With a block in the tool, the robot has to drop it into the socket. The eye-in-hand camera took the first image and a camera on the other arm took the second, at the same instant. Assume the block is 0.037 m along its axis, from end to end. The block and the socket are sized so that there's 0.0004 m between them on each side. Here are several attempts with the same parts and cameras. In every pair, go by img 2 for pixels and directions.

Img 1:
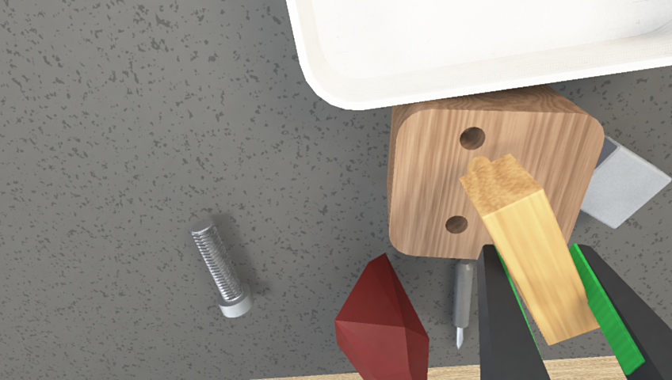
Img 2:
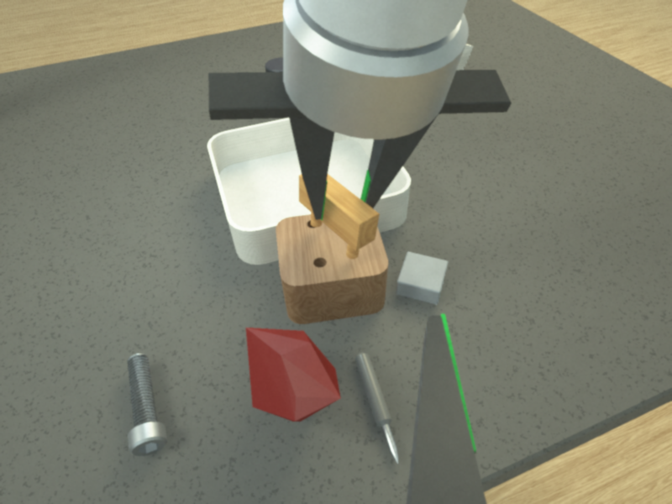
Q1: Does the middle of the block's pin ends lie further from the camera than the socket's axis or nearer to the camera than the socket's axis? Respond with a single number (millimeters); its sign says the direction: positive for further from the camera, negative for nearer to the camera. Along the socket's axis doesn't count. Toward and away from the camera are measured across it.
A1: -3

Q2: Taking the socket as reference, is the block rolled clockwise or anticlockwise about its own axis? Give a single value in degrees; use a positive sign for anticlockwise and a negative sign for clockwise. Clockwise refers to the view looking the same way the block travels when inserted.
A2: 31.6

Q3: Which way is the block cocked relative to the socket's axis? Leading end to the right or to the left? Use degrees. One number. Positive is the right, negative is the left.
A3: -5.2

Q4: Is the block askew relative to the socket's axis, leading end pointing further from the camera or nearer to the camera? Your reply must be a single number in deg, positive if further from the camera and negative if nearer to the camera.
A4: -0.6

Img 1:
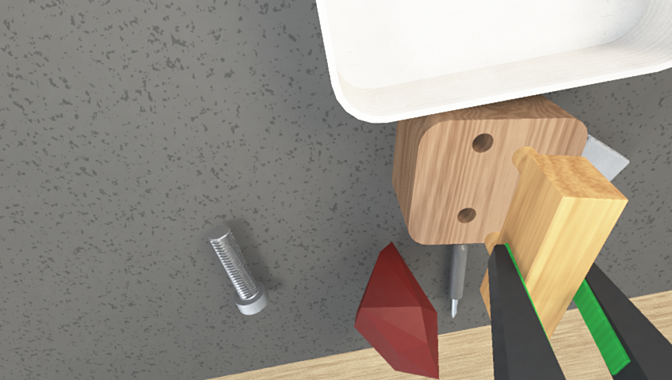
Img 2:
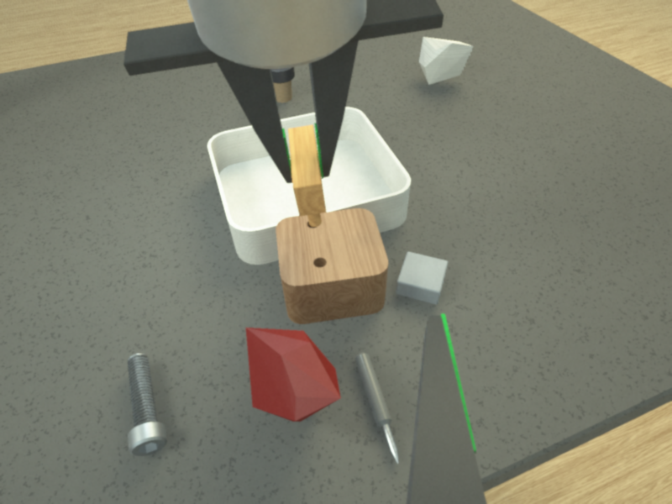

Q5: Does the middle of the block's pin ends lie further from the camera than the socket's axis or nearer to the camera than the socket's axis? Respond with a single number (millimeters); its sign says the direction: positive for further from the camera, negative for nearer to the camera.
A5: 8

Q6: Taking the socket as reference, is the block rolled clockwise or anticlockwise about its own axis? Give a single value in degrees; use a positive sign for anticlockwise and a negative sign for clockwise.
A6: -2.5

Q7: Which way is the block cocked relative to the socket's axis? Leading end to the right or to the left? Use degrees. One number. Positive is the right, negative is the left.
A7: 4.6

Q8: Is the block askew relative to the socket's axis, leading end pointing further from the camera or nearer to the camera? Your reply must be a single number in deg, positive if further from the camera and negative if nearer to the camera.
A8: 1.7

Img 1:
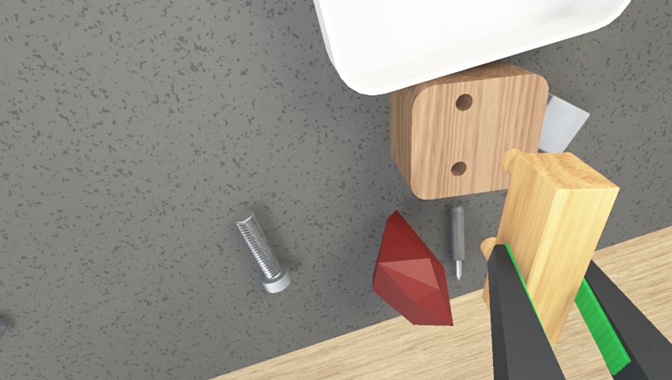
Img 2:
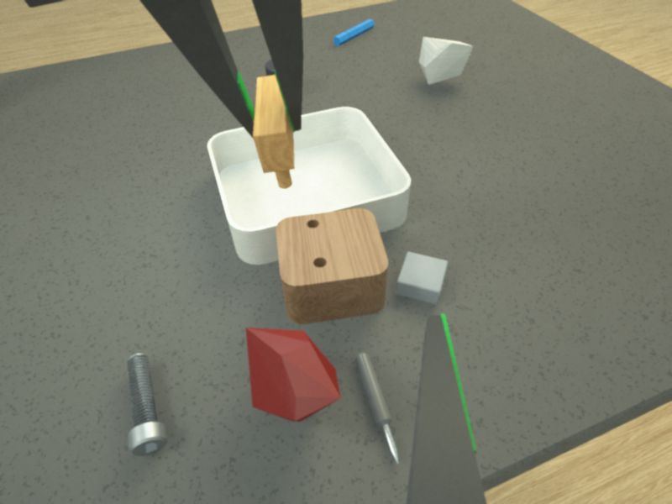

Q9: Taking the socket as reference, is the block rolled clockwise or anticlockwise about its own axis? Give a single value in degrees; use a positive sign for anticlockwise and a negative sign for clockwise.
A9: -4.6

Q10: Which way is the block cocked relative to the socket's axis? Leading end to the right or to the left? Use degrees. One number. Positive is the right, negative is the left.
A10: 5.0

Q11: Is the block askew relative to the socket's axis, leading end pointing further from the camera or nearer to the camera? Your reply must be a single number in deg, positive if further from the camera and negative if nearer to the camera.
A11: 0.4

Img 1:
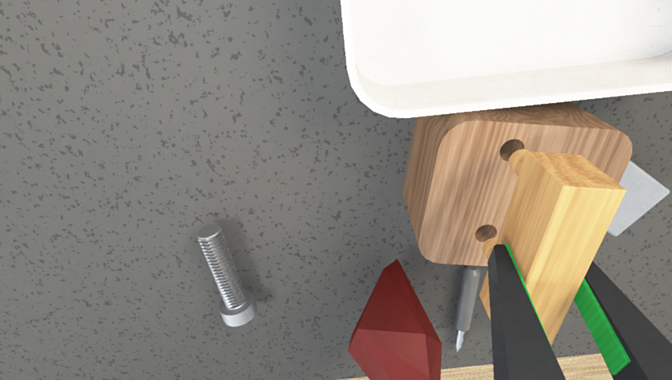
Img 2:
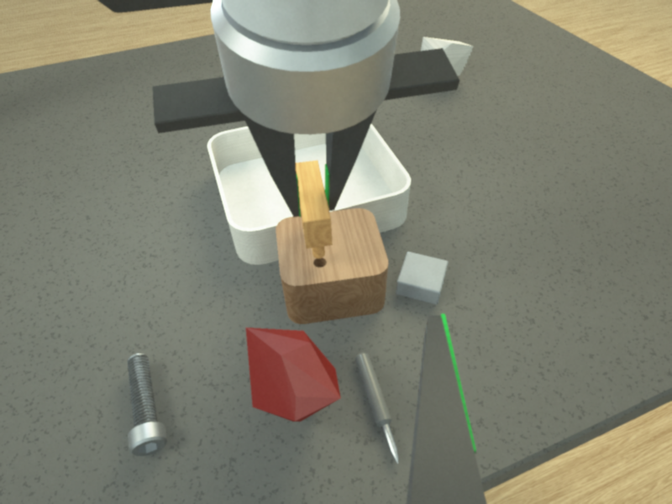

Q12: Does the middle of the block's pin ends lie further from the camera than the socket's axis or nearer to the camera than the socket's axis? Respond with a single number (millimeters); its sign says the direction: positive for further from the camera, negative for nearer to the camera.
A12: 0

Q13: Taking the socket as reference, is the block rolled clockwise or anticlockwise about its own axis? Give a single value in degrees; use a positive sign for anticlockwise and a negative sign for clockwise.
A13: 0.0

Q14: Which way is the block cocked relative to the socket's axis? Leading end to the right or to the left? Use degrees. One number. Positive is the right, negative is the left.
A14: 0.4

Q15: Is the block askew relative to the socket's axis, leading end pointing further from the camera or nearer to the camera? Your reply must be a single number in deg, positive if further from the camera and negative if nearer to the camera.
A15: -0.5

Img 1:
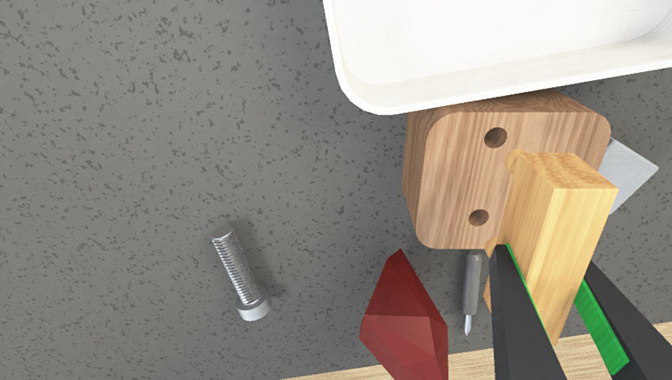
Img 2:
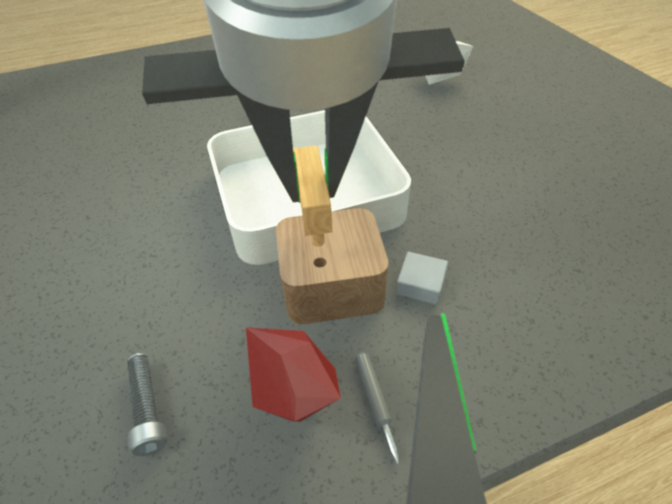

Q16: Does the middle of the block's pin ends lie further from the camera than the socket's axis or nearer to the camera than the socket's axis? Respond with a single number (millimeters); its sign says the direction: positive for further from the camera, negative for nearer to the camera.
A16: 0

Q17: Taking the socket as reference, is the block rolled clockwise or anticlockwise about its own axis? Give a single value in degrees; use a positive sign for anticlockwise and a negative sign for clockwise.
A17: 0.0

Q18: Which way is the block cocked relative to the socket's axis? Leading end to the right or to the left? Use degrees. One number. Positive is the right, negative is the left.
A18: 0.0

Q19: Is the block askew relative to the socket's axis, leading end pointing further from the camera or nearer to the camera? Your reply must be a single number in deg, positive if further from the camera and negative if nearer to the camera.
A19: 0.0
